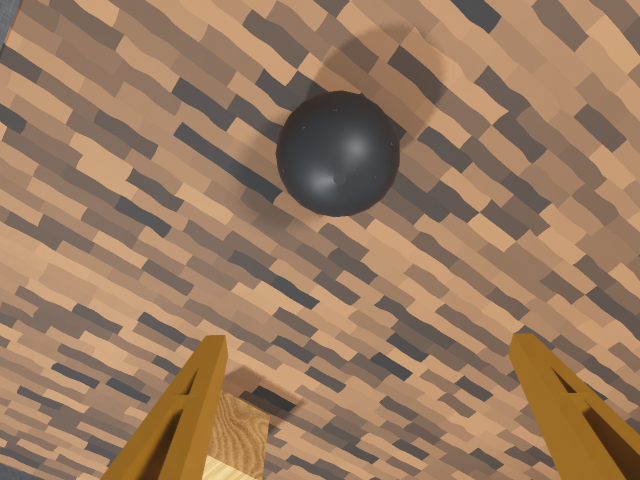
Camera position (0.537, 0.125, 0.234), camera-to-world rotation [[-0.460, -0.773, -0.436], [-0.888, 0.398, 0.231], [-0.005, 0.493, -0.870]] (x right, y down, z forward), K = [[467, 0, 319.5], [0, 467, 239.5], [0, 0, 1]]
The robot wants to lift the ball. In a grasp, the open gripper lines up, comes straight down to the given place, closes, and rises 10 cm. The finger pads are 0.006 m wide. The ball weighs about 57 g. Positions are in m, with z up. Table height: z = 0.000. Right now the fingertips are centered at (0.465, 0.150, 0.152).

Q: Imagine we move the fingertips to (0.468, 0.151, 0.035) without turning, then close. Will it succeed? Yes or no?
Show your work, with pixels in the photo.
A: Open fingertips: (266, 163) and (414, 161)
Their height above the table: 0.035 m
Way in: clear.
The fingers overlap it by 0.021 m from their tips.
Width at the pads: 0.054 m
Once gripped, the pads press on it about 10° from head-on.
Weight: about 57 g
Center of mass: (337, 155), 0.001 m horizontally from the middle of where it's gripped
The pads can hold that.
Answer: Yes
